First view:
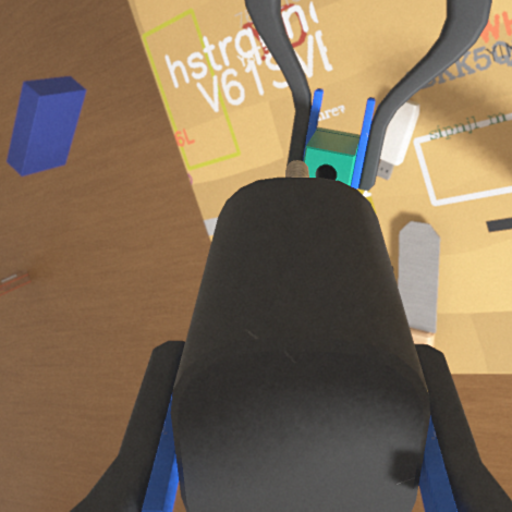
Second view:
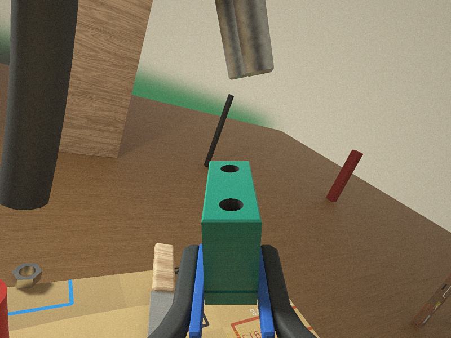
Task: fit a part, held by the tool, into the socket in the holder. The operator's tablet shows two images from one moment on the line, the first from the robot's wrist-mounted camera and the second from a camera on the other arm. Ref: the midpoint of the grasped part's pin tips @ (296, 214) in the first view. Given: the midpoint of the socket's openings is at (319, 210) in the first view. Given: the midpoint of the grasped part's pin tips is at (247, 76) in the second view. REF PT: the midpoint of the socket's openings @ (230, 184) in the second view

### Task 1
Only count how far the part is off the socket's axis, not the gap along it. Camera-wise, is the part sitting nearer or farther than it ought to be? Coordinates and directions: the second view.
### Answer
nearer
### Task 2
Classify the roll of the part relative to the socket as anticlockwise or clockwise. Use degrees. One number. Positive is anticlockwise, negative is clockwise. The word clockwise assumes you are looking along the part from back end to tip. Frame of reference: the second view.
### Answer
7.2
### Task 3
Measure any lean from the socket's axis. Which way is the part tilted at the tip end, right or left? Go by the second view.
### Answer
Right
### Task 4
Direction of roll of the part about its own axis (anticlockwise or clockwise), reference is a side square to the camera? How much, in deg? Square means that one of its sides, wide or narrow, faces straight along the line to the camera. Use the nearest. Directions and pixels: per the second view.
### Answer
10.9° anticlockwise
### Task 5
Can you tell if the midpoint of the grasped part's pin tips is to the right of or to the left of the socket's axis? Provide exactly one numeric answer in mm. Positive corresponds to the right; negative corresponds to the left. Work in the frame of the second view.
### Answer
3.1
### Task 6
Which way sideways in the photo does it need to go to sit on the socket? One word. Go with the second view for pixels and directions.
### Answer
left
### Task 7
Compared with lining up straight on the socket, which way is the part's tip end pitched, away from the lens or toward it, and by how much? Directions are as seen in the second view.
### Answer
Toward the lens, 5.9°
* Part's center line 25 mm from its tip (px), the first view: (297, 291)
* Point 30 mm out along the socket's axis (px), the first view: (300, 264)
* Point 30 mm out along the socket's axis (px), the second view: (231, 52)
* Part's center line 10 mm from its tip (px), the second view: (237, 15)
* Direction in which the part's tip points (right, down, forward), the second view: [0.19, 0.94, 0.30]
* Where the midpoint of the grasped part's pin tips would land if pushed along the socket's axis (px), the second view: (243, 202)
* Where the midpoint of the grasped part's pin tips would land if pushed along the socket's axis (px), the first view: (314, 175)
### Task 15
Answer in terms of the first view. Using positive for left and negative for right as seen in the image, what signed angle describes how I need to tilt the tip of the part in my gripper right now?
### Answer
-11.9°
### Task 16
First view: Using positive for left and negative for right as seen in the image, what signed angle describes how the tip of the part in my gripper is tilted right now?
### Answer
11.9°
